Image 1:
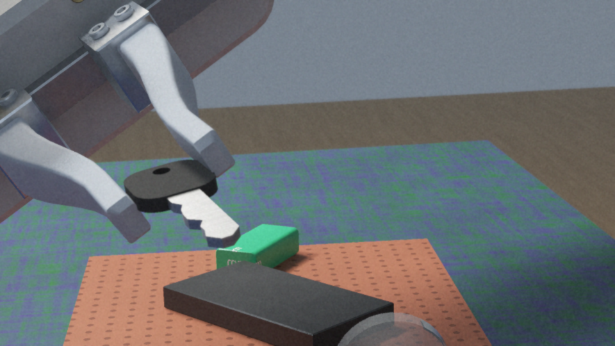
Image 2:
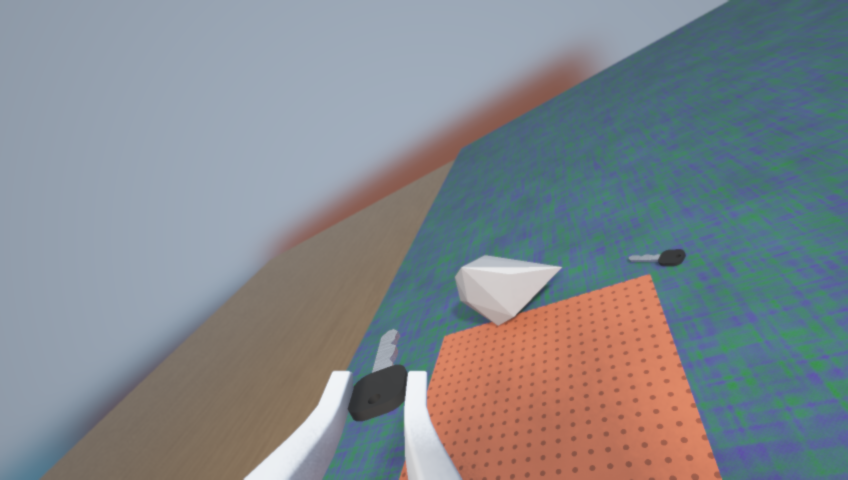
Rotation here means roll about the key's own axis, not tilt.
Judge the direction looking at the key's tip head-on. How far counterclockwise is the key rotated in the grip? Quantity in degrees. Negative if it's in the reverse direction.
-23
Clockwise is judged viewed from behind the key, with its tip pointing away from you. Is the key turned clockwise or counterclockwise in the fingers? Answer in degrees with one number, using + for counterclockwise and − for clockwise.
+23
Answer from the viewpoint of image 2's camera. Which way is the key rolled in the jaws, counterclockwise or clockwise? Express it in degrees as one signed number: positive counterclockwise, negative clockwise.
+23
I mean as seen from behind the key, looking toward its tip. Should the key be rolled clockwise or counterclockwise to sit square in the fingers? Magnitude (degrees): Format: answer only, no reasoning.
23° clockwise
